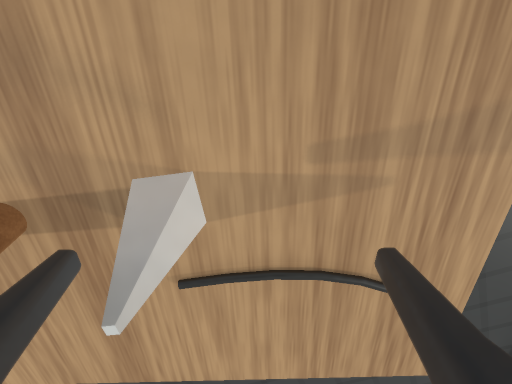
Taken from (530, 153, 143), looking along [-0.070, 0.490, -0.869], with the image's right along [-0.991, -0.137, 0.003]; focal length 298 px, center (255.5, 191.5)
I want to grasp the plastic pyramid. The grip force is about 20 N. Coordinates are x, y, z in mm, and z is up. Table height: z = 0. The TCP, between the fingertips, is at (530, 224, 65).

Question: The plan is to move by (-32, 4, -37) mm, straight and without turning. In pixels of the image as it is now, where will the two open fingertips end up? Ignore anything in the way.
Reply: (192, 217) and (411, 216)

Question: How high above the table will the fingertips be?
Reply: 28 mm

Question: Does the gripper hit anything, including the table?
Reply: Yes.

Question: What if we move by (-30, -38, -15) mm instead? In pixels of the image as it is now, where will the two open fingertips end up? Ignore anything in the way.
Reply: (175, 152) and (484, 150)

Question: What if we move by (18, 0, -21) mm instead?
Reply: (59, 217) and (313, 216)

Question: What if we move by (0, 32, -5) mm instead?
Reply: (97, 309) and (345, 307)
